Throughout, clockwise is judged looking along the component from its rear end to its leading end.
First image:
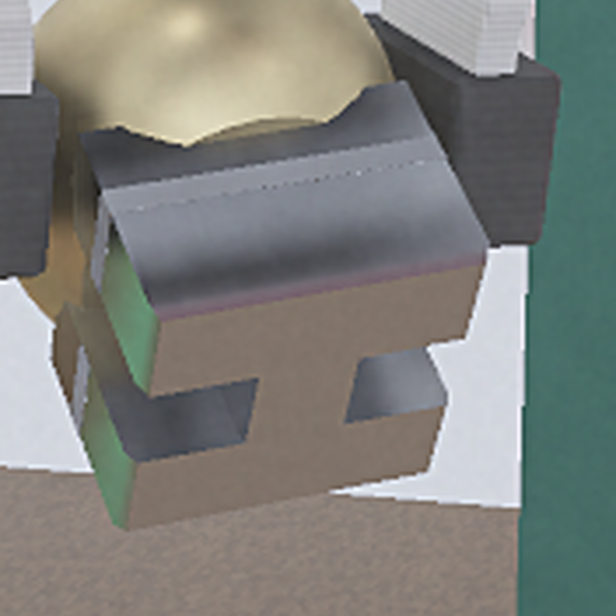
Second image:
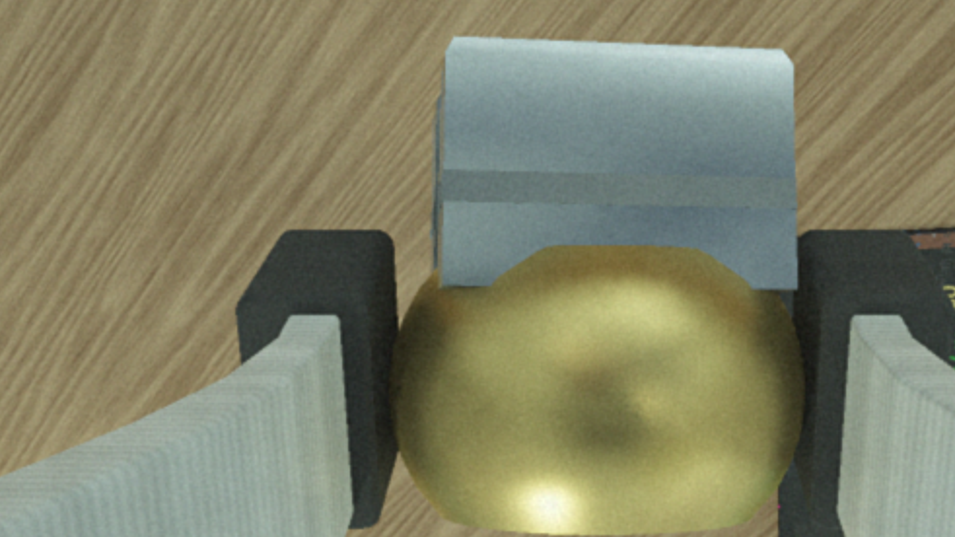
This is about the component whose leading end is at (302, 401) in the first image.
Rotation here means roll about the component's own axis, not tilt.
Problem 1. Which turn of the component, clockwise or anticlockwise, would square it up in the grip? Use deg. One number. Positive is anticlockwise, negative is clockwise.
9
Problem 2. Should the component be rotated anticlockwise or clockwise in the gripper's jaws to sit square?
anticlockwise
